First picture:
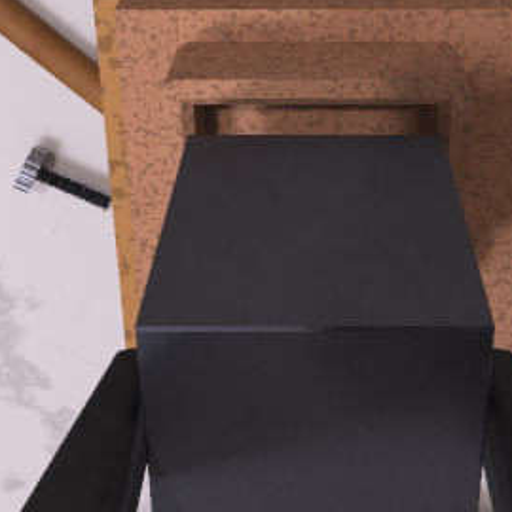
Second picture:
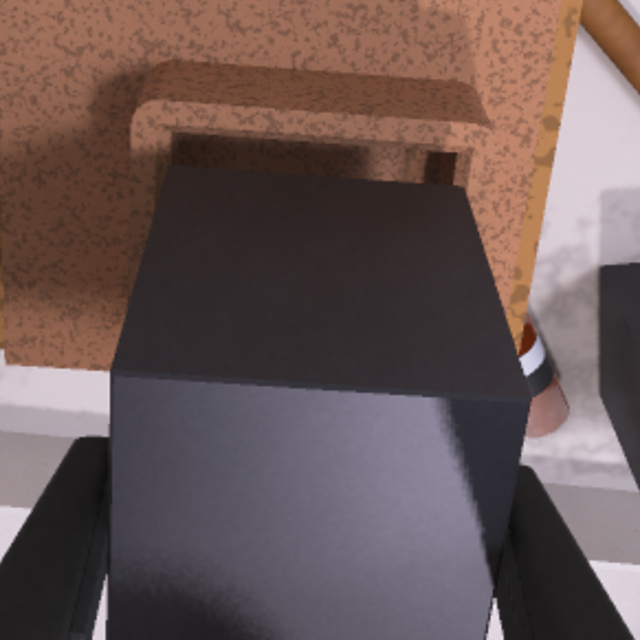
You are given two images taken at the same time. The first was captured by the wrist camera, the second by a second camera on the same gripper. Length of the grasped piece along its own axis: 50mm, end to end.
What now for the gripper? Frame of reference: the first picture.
It's lined up and straight, so push it straight in.
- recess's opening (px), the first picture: [316, 216]
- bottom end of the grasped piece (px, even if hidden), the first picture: [314, 241]
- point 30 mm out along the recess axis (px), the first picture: [316, 319]
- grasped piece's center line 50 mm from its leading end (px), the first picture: [314, 462]
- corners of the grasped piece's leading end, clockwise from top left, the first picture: [190, 136], [439, 136], [427, 337], [202, 337]
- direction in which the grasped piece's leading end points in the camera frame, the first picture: [0.00, -0.38, 0.93]
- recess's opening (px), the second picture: [303, 274]
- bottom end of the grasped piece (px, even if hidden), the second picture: [304, 302]
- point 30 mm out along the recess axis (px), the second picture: [303, 390]
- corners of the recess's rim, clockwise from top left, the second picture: [169, 136], [459, 157], [424, 397], [160, 380]
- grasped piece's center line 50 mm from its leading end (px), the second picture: [305, 549]
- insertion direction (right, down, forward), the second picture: [0.00, -0.37, 0.93]
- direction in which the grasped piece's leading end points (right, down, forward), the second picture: [0.00, -0.36, 0.93]
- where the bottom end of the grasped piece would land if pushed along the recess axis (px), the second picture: [304, 274]
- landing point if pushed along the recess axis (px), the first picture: [314, 216]
